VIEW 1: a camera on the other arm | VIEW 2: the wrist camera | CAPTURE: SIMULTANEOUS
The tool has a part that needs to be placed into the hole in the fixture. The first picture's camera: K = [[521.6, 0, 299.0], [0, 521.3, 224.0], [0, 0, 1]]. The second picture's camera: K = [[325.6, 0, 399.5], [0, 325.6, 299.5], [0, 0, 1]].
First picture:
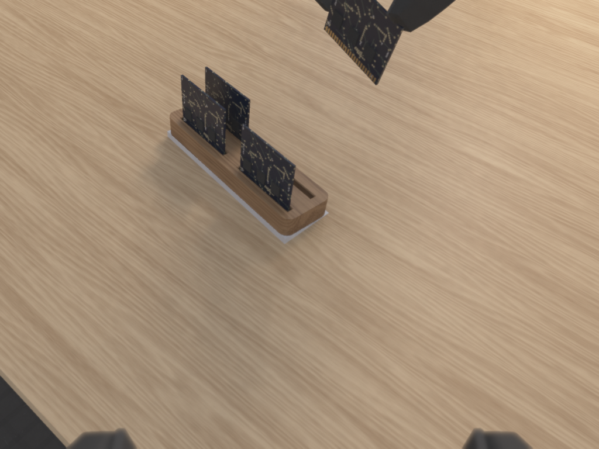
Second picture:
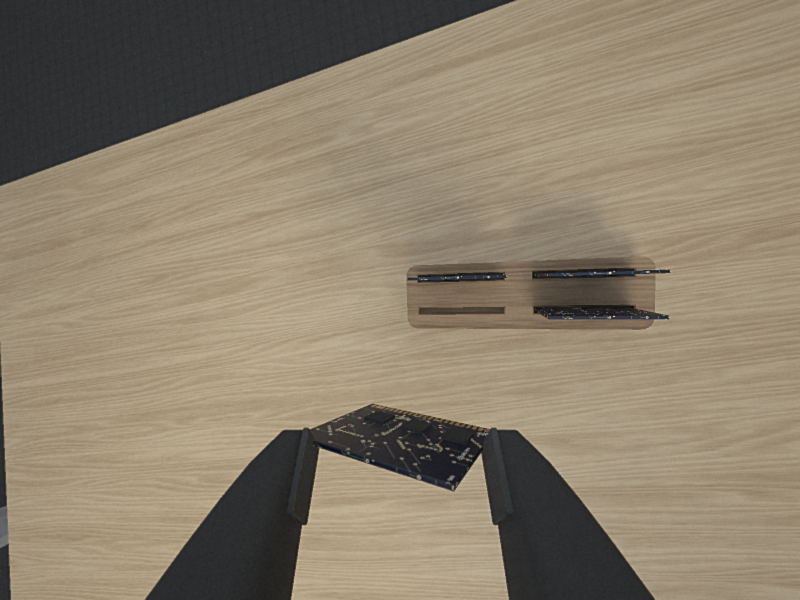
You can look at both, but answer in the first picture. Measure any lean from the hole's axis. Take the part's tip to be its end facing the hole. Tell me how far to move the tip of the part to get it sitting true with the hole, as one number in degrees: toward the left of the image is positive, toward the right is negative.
-6°
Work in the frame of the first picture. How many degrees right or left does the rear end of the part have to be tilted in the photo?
6° left.
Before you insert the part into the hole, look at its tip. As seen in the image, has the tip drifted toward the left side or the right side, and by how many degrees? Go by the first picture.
The left side, 6 degrees
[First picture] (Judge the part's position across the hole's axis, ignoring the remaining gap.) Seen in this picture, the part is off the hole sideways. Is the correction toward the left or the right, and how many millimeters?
Toward the left, 26 mm
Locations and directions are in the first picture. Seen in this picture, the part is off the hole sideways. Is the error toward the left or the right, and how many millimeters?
Toward the right, 26 mm
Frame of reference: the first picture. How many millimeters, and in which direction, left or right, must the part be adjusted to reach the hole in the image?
26 mm, left
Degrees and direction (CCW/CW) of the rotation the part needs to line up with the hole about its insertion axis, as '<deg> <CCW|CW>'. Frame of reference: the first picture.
3 CCW
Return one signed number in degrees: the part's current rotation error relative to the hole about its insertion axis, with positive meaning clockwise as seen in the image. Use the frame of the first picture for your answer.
3
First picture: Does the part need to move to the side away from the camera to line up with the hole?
No
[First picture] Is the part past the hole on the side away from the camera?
Yes
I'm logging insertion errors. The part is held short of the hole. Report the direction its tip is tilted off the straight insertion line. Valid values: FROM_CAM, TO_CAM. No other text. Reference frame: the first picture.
FROM_CAM
